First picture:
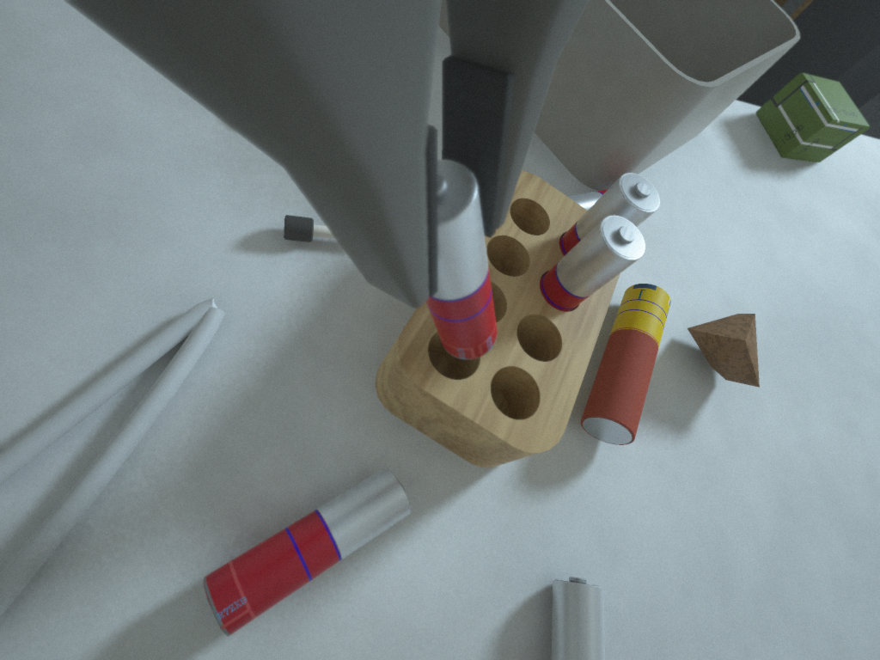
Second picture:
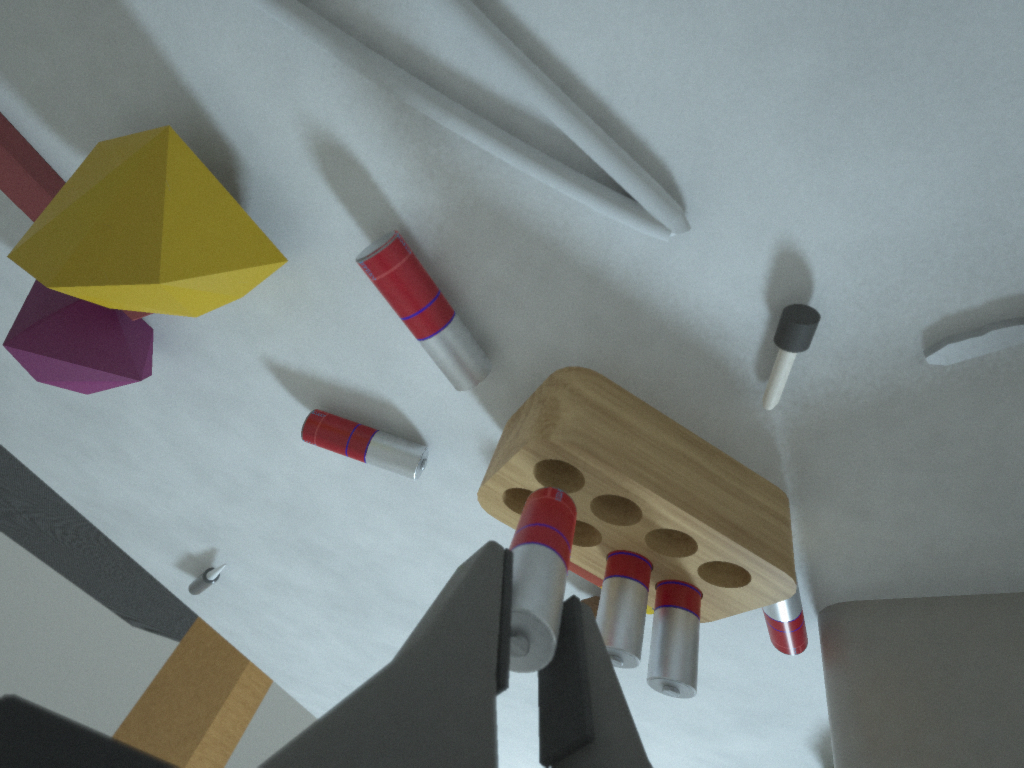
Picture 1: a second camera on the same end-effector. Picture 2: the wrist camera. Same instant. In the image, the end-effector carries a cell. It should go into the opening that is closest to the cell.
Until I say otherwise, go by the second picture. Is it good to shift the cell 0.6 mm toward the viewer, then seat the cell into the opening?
Not yet. That move goes the wrong way. Swing the cell's rear end 29° away from the viewer, pivoting on its tip. Move the cell 0.6 mm away from the viewer. Then guide it straight in.
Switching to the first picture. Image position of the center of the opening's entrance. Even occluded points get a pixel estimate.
(454, 353)
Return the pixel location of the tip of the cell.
(468, 334)
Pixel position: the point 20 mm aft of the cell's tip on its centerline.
(458, 292)
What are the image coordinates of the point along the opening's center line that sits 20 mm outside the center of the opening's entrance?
(484, 323)
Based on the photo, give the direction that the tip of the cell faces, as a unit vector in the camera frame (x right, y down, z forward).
[0.17, 0.46, 0.87]
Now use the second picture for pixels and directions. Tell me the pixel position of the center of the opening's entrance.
(558, 476)
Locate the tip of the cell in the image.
(550, 510)
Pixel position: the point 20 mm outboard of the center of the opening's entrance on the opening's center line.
(541, 536)
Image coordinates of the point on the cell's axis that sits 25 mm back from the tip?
(537, 563)
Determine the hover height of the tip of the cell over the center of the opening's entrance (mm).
11.8
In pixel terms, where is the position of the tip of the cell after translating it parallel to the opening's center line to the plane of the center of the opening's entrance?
(560, 476)
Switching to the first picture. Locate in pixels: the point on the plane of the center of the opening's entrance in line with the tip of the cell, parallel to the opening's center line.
(452, 350)
